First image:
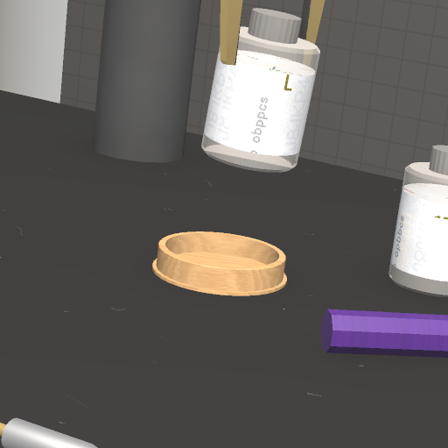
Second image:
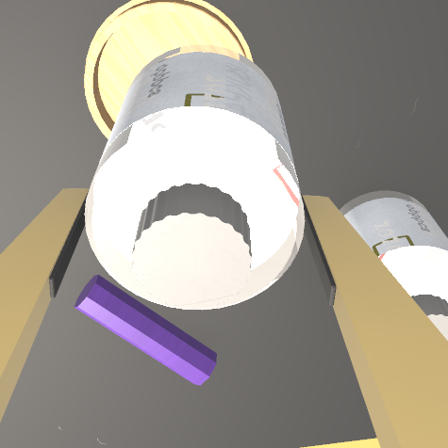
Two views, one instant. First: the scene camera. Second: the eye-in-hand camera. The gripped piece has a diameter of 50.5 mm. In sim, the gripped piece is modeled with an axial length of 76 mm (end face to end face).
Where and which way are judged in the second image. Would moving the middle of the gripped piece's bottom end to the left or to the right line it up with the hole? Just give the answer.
left
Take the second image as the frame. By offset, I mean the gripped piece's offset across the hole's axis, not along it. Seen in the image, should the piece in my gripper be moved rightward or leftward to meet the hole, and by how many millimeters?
Leftward, 15.1 mm
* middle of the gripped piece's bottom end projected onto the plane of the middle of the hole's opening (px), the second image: (205, 83)
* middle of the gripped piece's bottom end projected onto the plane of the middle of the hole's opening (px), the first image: (238, 244)
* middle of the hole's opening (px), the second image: (167, 89)
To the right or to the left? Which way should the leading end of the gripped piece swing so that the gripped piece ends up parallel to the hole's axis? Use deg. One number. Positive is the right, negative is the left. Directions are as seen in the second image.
0
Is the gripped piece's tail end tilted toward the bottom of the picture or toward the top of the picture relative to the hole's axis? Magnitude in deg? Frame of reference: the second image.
down, 5°
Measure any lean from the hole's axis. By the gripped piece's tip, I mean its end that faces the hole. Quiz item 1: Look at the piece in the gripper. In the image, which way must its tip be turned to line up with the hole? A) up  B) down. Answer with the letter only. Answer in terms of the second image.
B
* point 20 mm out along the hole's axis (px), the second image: (163, 103)
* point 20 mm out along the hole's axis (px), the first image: (227, 212)
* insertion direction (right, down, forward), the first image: [-0.13, 0.96, 0.25]
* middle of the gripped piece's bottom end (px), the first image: (248, 158)
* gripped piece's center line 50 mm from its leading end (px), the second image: (196, 200)
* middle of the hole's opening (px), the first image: (222, 249)
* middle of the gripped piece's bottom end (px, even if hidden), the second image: (202, 120)
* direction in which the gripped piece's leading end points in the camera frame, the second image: [0.02, -0.50, 0.86]
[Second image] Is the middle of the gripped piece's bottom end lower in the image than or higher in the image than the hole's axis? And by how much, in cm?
higher, 0.23 cm
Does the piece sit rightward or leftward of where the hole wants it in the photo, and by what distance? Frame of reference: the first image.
Rightward, 7.8 mm
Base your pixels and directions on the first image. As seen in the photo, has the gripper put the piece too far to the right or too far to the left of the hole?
It has put it too far to the right.
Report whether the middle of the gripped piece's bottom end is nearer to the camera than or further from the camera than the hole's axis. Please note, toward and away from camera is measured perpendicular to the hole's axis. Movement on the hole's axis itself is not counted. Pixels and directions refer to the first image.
further
